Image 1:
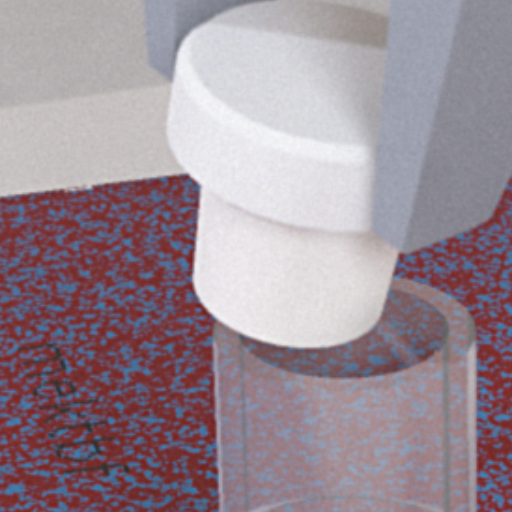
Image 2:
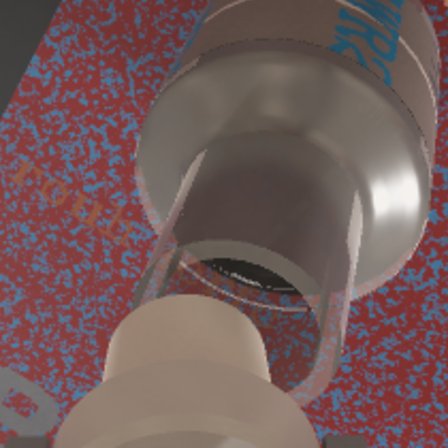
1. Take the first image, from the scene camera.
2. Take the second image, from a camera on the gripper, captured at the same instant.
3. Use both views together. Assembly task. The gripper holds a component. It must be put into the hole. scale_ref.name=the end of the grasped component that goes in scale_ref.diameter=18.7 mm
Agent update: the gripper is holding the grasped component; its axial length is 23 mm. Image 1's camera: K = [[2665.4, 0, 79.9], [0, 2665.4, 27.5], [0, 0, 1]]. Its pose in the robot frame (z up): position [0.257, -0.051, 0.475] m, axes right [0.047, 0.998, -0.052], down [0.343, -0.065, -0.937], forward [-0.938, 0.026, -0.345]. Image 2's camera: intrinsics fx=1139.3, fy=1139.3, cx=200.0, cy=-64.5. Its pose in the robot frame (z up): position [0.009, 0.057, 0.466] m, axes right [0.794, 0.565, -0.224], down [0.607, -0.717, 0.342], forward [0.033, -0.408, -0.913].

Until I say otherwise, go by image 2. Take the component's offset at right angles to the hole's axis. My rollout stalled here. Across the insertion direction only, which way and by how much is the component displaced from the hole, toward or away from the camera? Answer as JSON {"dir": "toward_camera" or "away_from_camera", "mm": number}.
{"dir": "away_from_camera", "mm": 3}
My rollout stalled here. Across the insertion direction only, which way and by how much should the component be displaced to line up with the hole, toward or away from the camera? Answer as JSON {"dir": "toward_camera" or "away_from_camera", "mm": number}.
{"dir": "toward_camera", "mm": 3}
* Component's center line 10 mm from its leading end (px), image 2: [186, 428]
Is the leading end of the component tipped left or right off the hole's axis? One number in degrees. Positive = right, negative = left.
-13
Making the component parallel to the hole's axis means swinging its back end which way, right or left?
Left
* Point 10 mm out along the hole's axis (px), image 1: [341, 228]
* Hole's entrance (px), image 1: [343, 329]
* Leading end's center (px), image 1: [288, 289]
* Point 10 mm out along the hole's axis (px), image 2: [215, 395]
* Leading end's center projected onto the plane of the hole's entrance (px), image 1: [289, 320]
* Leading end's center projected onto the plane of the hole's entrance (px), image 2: [193, 341]
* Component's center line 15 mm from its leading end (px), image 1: [313, 150]
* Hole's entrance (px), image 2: [234, 331]
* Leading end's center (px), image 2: [186, 360]
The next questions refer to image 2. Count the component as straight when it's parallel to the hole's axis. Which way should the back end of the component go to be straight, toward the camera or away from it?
Away from the camera, by 5°.
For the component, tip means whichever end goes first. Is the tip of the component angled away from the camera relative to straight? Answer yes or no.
yes
